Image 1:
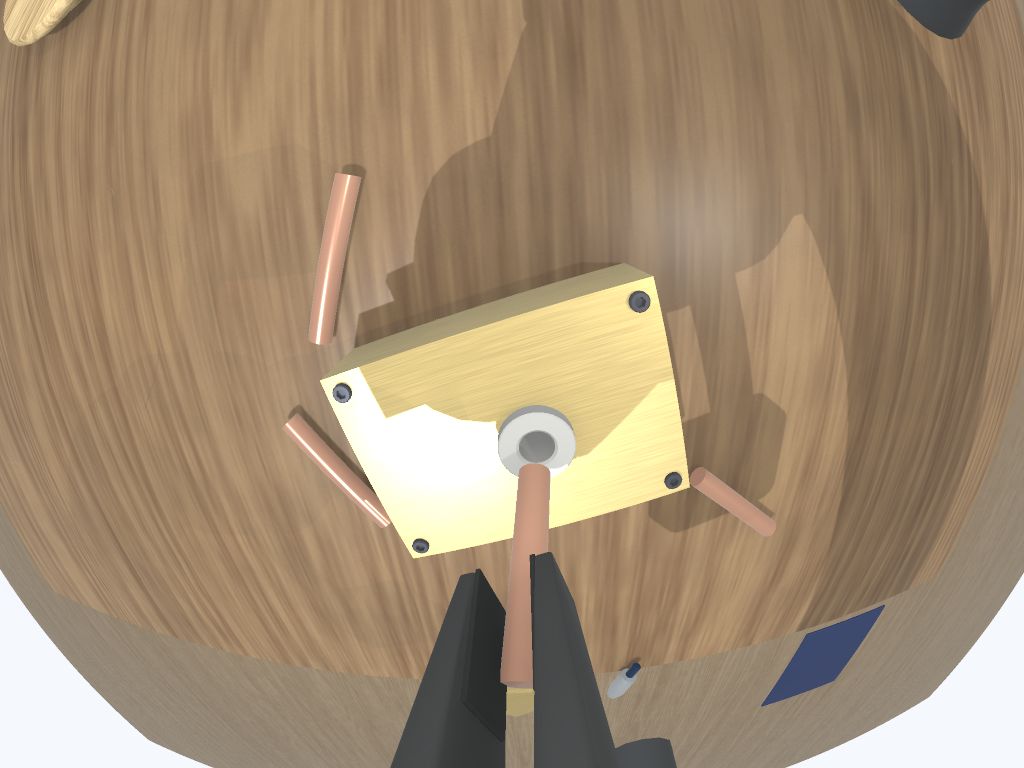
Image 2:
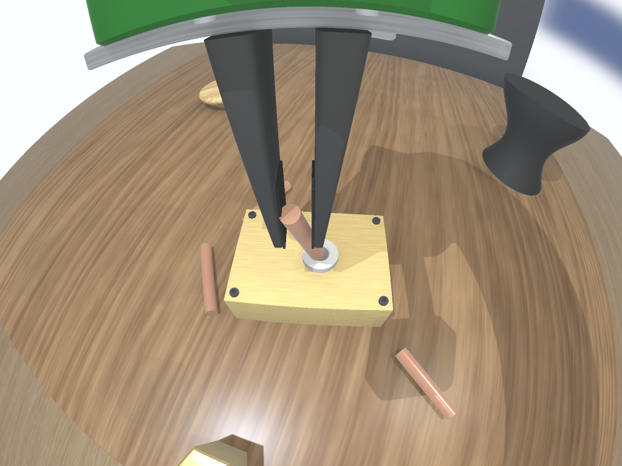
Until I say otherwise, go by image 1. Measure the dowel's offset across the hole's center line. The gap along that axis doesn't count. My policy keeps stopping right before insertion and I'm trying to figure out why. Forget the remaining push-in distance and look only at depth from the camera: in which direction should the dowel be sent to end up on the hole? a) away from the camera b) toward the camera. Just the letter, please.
b
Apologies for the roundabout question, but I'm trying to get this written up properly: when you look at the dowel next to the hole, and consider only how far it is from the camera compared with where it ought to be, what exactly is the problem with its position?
It's too far from the camera
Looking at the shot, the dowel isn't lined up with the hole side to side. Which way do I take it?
Right
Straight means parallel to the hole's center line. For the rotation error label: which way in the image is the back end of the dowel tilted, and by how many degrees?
Left, 7°
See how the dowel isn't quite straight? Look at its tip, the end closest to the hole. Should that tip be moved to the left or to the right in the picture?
Left
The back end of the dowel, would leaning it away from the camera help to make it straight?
No
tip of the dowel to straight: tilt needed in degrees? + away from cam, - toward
+19°
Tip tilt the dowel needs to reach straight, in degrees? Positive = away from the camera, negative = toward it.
+19°
